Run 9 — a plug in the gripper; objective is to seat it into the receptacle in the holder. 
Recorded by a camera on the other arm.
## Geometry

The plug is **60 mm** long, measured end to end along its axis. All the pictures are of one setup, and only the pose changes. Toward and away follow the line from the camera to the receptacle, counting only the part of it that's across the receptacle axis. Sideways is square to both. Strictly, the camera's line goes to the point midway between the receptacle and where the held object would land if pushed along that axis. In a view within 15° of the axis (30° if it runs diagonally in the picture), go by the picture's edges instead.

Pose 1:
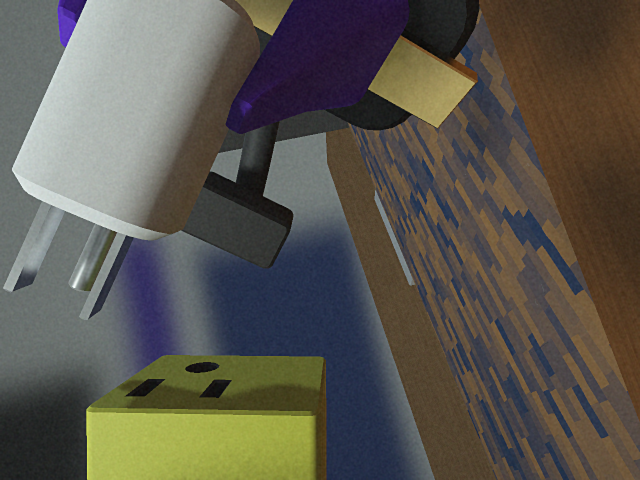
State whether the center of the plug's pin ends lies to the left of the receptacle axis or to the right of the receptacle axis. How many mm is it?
Left, 21 mm
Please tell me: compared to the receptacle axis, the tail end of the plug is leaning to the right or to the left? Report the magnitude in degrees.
Right, 22.4°
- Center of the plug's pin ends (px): (67, 294)
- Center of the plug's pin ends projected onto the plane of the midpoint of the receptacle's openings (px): (68, 376)
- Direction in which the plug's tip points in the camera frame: [-0.42, 0.91, 0.02]

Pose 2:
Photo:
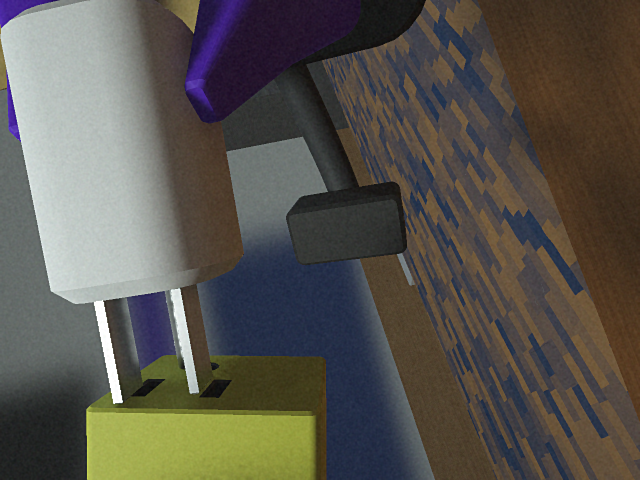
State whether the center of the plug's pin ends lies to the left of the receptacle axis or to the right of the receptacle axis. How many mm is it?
Left, 2 mm
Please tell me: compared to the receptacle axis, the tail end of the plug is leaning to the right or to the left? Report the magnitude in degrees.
Left, 9.3°
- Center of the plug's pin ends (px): (179, 378)
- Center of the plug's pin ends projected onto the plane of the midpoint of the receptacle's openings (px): (179, 387)
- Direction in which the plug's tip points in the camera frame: [0.16, 0.99, 0.05]

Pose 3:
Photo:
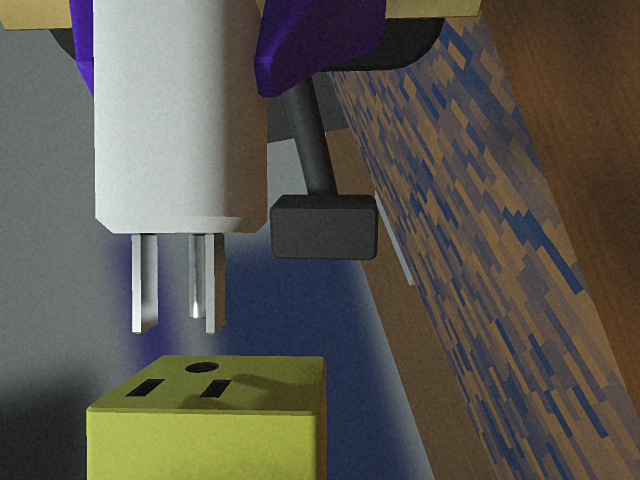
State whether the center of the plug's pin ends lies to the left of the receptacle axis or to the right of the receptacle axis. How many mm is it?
0 mm
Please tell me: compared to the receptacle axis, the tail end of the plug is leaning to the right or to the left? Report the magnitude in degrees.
0.0°
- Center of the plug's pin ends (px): (191, 323)
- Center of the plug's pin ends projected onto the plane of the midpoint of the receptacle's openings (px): (191, 377)
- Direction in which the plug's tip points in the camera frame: [0.00, 1.00, 0.01]

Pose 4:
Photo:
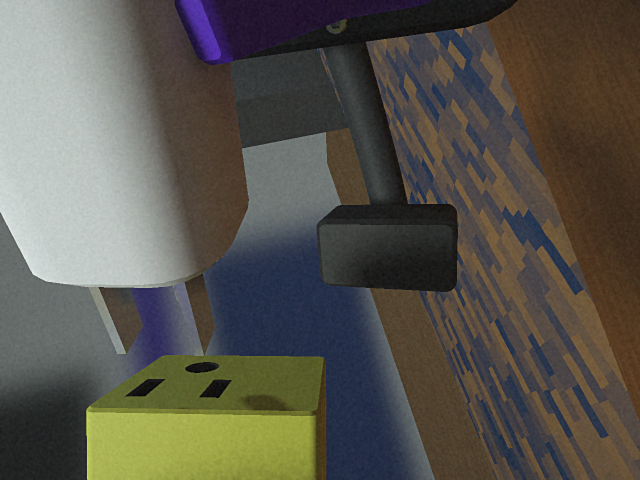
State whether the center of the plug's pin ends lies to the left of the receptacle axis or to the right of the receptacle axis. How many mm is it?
Left, 2 mm
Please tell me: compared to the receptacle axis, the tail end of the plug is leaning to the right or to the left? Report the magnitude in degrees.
Left, 11.0°
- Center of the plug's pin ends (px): (179, 319)
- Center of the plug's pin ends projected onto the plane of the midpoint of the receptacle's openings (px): (179, 387)
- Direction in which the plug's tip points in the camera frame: [0.03, 0.84, 0.54]

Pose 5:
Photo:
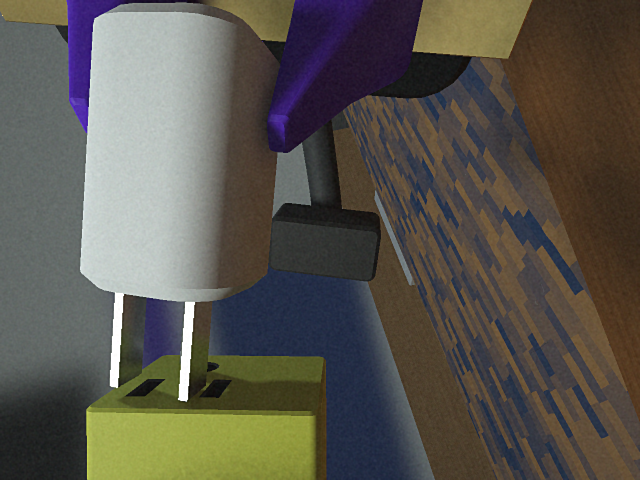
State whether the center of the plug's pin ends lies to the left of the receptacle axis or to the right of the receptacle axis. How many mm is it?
Left, 3 mm
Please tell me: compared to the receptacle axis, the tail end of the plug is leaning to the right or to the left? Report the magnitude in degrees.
Right, 4.3°
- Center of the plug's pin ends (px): (175, 376)
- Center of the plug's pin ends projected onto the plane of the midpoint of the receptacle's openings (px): (175, 382)
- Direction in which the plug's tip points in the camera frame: [-0.09, 0.99, 0.07]

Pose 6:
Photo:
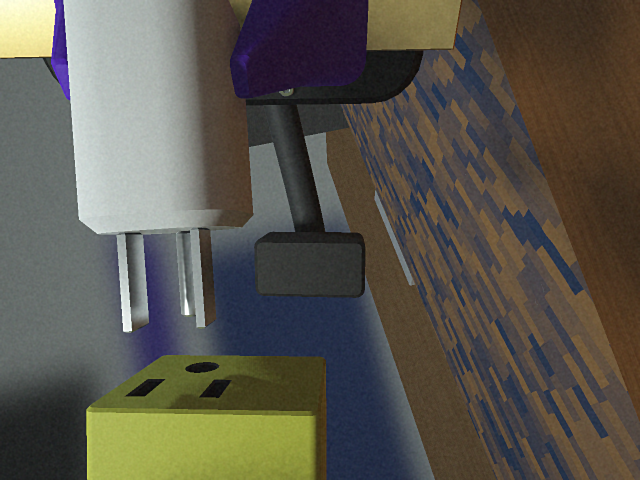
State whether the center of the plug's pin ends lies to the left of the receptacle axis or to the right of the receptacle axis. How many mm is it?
Left, 2 mm
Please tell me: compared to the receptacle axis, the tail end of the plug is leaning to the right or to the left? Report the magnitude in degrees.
Left, 3.3°
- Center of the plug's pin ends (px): (182, 321)
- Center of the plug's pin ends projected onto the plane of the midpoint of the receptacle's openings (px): (183, 377)
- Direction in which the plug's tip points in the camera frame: [0.07, 1.00, 0.01]

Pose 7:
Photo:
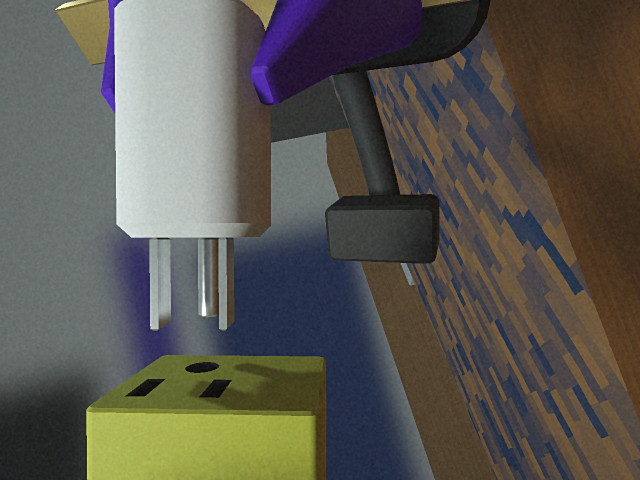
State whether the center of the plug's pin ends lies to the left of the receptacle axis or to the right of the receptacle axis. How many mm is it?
Right, 2 mm
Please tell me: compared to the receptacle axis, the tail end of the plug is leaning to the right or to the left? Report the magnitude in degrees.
0.0°
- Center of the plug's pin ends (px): (201, 321)
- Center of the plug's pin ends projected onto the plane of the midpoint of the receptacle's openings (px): (202, 367)
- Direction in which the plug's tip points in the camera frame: [0.00, 1.00, 0.01]
